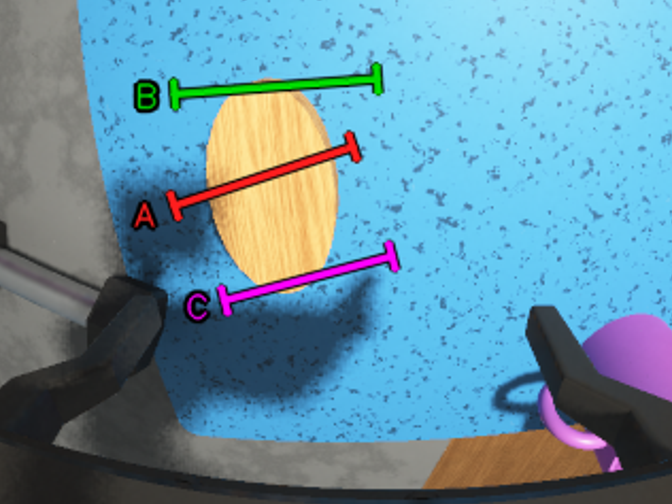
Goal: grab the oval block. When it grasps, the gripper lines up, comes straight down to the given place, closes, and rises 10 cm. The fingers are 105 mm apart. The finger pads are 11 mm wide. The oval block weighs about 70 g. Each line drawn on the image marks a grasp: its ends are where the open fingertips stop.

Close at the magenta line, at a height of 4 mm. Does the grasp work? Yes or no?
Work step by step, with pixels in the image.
Open fingertips: [224, 300] and [392, 256]
Way in: clear.
The fingers overlap it by 17 mm from their tips.
They meet a corner or a slope.
That's too steep for friction to hold.
Answer: No
